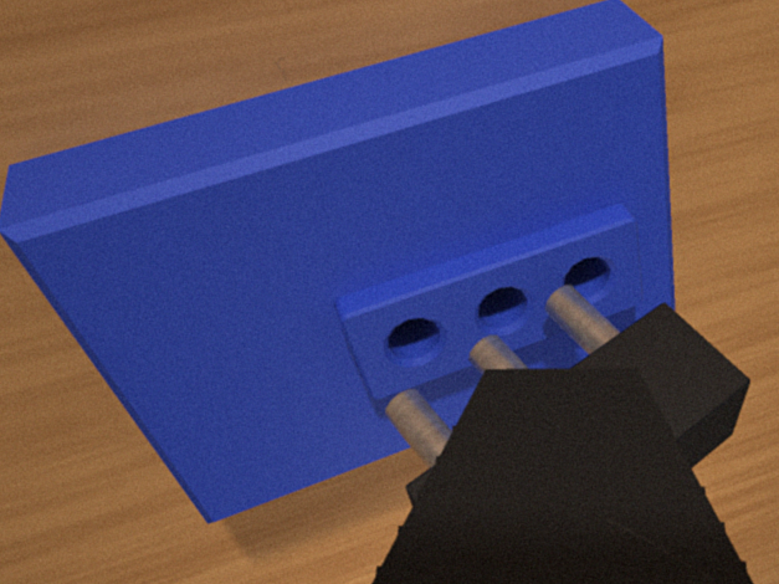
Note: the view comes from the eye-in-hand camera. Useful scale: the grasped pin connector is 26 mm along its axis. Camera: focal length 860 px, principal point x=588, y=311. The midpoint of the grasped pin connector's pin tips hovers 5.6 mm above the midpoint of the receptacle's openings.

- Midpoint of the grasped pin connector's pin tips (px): x=484, y=349
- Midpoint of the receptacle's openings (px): x=504, y=311
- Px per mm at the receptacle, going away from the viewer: 5.7
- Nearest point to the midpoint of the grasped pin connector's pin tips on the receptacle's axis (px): x=518, y=338
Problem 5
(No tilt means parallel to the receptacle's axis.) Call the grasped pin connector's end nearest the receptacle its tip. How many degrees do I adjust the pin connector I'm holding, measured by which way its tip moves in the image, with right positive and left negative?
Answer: 15°
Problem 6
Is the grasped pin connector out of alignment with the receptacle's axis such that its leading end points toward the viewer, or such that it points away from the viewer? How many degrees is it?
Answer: Toward, 17 deg
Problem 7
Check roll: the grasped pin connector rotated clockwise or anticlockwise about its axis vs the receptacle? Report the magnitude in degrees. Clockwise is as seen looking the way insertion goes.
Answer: 0 deg
